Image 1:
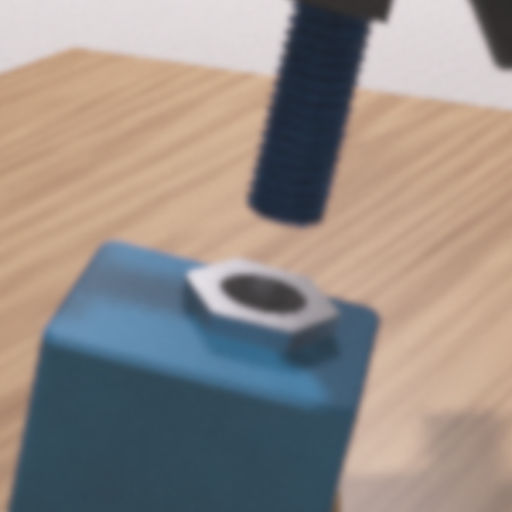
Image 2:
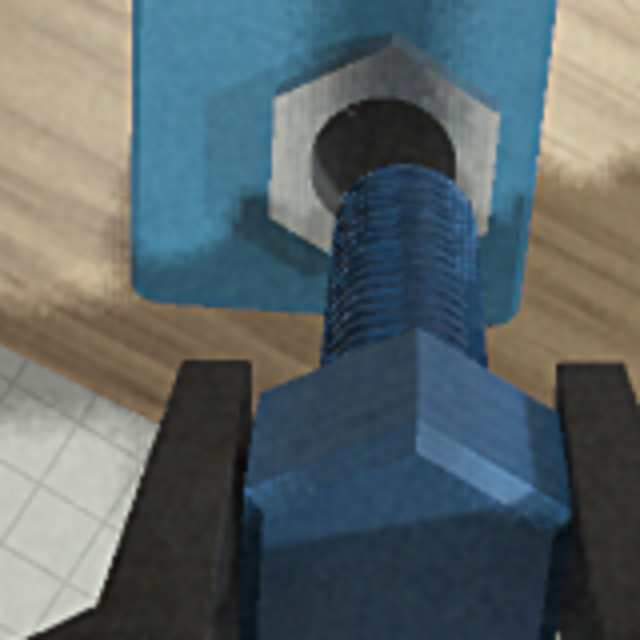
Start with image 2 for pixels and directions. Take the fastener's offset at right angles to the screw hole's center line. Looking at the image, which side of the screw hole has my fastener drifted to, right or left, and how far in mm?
Right, 3 mm
